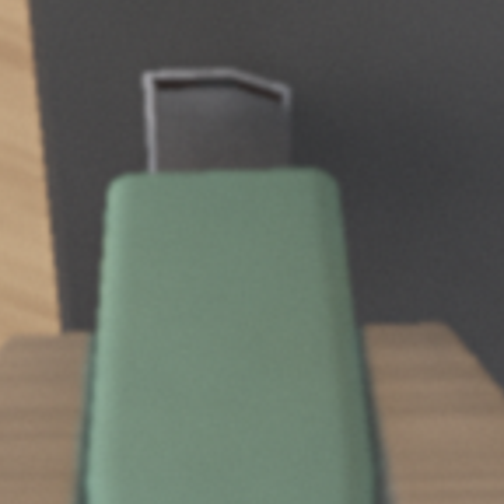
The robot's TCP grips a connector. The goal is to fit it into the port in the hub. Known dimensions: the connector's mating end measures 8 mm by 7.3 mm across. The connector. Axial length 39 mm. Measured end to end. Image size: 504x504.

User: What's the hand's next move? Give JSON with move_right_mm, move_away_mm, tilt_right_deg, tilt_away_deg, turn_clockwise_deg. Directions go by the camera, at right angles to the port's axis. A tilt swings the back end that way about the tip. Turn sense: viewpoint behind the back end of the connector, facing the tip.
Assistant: {"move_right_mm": -0.2, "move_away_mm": 0.0, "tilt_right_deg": 0, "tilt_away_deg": 0, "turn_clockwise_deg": 0}

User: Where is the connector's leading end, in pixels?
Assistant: (221, 144)

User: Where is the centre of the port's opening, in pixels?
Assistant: (218, 134)

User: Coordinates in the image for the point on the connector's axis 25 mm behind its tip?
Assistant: (229, 447)

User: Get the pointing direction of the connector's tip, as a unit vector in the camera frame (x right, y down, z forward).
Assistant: [0.04, -0.53, 0.84]

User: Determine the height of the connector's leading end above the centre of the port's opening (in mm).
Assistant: 1.1 mm

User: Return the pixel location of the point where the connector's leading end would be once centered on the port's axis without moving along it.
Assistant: (219, 144)

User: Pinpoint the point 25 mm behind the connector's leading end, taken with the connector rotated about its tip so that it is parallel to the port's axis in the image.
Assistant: (232, 447)

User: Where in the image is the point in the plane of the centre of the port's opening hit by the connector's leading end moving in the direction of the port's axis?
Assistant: (221, 134)
